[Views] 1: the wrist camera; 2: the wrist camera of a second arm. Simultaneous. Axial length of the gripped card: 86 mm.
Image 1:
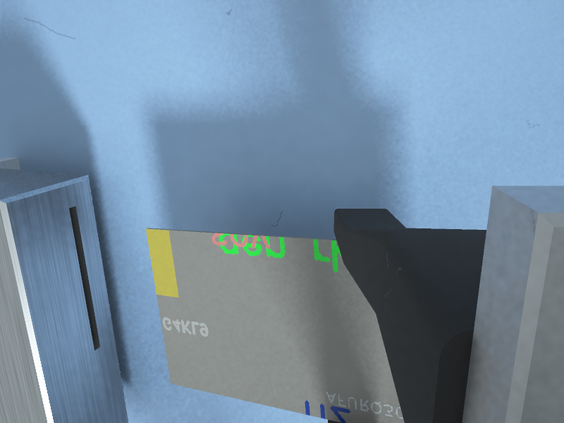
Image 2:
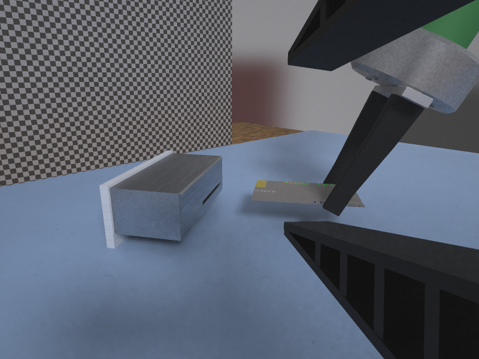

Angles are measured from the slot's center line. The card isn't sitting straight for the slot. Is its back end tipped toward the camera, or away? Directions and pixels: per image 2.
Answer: Away
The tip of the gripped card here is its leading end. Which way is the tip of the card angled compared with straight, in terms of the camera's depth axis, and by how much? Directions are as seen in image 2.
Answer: Toward the camera, 3°
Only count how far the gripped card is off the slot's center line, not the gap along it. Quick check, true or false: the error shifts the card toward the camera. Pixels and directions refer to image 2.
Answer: True
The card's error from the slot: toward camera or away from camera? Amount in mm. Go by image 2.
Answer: Toward camera, 3.0 mm.
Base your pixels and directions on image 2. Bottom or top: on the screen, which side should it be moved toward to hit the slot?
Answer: bottom
